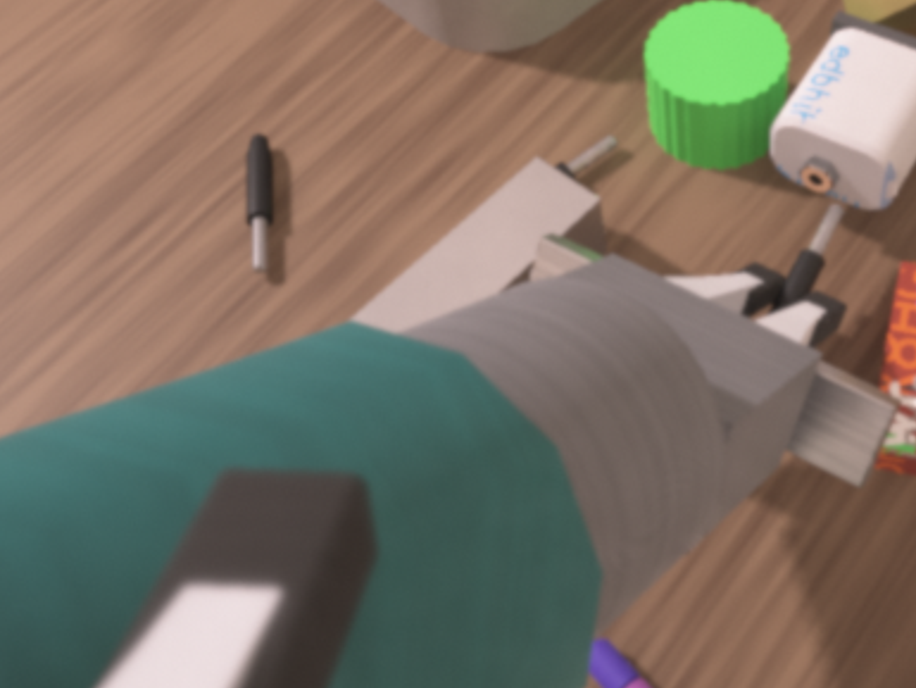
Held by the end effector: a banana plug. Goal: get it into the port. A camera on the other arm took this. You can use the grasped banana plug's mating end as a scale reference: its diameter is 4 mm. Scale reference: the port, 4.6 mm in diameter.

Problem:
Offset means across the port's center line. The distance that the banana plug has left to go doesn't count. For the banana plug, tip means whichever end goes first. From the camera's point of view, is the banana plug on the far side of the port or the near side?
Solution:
The far side
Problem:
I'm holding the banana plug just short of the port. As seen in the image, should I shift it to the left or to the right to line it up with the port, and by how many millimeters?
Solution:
To the left, 9.0 mm
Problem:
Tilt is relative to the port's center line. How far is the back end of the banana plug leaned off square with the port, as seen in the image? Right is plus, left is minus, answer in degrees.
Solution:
4°
